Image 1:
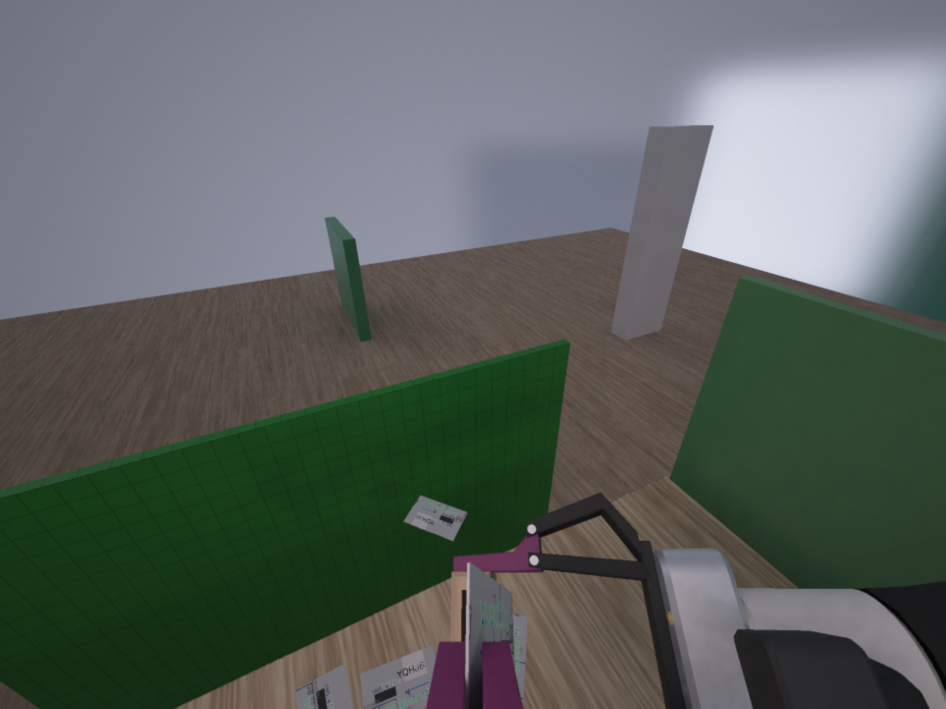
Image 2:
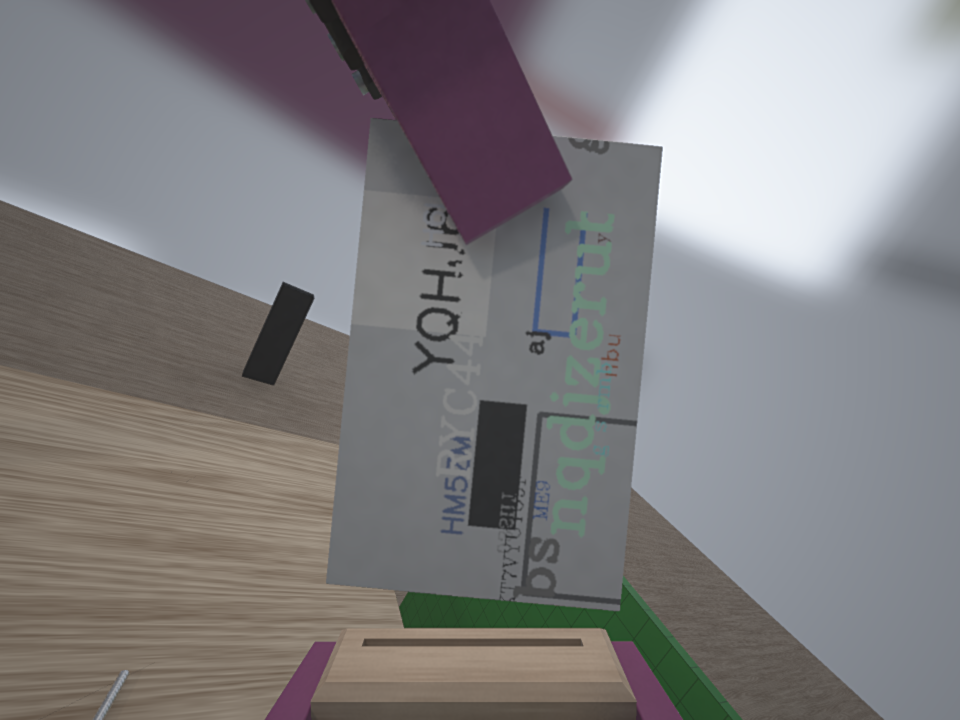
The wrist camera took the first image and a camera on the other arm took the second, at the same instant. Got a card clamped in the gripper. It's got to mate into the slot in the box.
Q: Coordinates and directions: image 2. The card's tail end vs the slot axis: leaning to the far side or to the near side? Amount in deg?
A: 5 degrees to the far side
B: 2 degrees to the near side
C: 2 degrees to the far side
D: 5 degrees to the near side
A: A
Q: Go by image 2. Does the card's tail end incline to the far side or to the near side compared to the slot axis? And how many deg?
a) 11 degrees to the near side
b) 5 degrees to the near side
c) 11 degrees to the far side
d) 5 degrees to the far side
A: d
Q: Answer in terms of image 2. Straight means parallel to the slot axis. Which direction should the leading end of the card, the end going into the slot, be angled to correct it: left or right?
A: right
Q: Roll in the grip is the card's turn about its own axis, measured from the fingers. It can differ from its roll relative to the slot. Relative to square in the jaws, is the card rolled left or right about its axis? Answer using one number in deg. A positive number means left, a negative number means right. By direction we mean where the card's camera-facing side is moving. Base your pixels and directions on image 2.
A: 1
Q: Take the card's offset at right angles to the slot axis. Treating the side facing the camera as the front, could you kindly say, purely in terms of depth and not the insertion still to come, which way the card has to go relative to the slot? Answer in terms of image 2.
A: Toward the back
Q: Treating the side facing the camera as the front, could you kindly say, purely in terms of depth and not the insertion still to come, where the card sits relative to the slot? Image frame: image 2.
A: In front of it
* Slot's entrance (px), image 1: (463, 656)
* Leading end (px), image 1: (514, 669)
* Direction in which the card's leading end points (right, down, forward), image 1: [0.23, 0.58, 0.79]
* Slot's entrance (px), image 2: (472, 642)
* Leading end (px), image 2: (472, 596)
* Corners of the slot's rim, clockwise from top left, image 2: (364, 638), (580, 638), (583, 646), (361, 646)
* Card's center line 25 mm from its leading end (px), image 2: (485, 461)
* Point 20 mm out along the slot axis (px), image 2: (472, 567)
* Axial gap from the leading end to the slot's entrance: 30 mm
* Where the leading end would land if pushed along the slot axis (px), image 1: (516, 657)
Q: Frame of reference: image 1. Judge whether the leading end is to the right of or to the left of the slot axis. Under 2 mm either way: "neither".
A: Right
